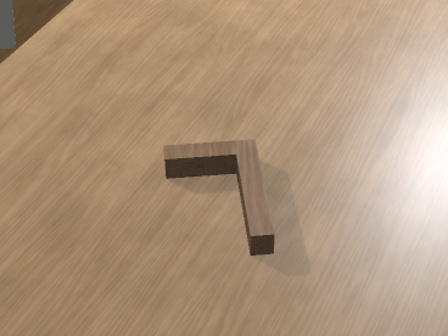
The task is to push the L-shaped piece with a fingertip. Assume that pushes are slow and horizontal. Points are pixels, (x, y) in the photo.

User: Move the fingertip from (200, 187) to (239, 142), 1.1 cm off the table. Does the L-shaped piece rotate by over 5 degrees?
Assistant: Yes
